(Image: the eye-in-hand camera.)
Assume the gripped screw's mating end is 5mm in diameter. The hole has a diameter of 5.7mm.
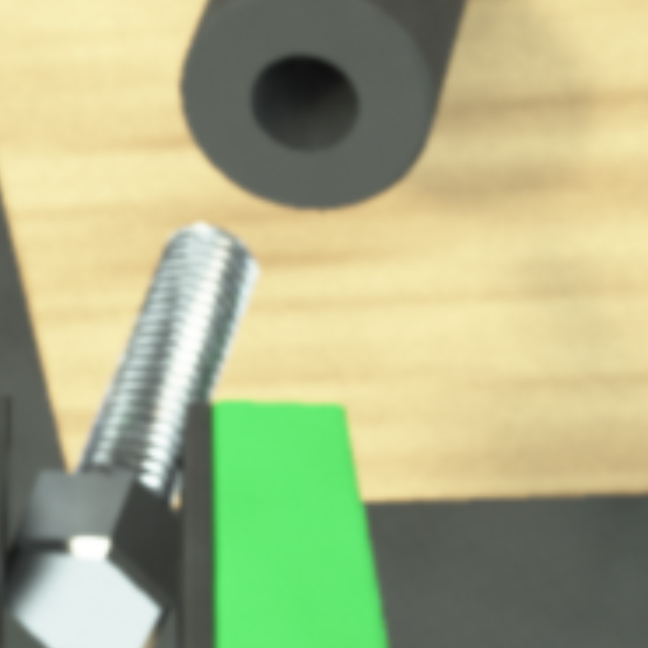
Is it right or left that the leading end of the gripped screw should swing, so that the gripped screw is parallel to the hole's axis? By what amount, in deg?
left, 1°
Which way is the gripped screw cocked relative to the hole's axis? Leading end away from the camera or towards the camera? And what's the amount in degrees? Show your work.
Leading end at (211, 259)
20 mm back along its center line: (99, 551)
If it were straight, that would be at (128, 496)
The difference has a component of 67.0 px away from the camera
At about 17.1 px/mm, that's 67.0 / 17.1 = 3.9 mm
Its rear end leans asin(3.9 / 20) = 11° that way, so its leading end points towards the camera
=> towards, 11°
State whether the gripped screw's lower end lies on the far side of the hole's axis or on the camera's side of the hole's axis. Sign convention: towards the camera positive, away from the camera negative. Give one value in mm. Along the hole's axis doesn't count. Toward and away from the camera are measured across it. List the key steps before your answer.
Leading end at (211, 259), hole at (304, 103)
Gap along the axis ≈ 12.1 mm
Pushed straight in, it lands at (255, 135)
Its miss has a component of 45.7 px away from the camera
Scale that way ≈ 16.63 px/mm
Offset = 45.7 / 16.63 = 2.7 mm
=> -2.7
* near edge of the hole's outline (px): (320, 57)
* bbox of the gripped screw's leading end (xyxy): [165, 222, 258, 295]
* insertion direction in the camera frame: [0.23, -0.62, 0.75]
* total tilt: 11°
